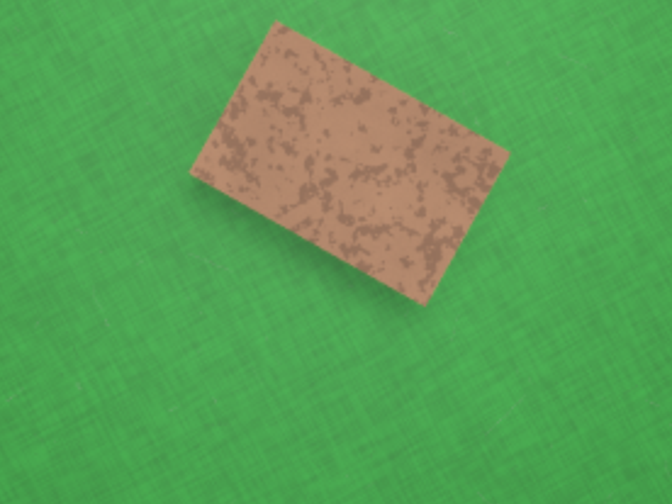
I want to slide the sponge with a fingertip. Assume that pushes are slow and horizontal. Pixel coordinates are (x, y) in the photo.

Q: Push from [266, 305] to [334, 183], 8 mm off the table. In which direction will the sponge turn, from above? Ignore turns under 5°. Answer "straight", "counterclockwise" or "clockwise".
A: straight
